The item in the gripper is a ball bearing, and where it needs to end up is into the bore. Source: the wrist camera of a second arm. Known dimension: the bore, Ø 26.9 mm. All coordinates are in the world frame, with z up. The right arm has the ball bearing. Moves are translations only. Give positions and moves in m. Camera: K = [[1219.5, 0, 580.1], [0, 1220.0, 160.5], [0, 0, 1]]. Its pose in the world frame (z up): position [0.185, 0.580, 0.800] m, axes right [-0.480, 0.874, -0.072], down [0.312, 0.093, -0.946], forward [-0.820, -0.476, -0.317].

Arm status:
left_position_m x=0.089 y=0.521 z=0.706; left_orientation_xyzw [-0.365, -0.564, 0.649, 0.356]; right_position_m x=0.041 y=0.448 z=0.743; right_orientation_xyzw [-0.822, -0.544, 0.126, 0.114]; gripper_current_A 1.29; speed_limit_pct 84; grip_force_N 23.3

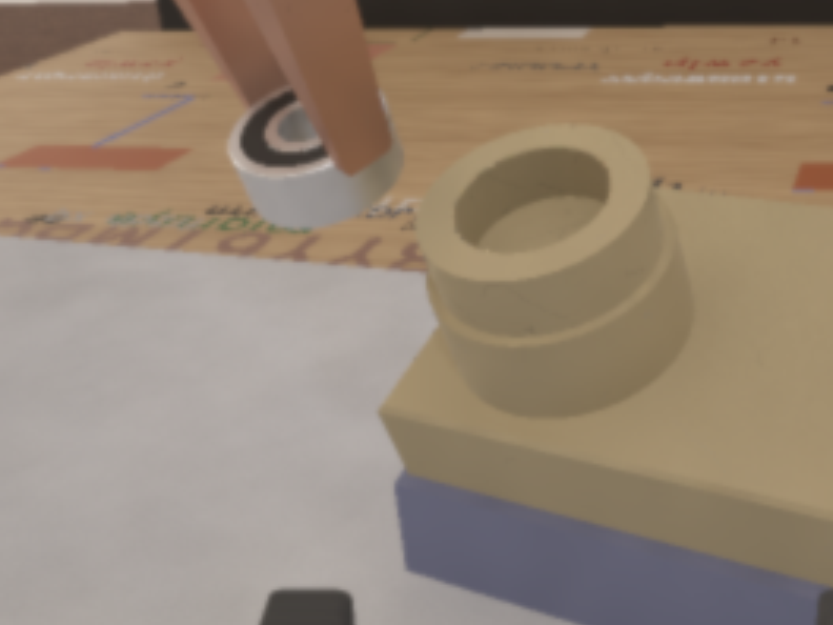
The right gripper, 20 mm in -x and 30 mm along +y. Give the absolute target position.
x=0.021 y=0.478 z=0.743

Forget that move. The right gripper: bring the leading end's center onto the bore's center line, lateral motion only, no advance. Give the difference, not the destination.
x=-0.010 y=0.031 z=0.004
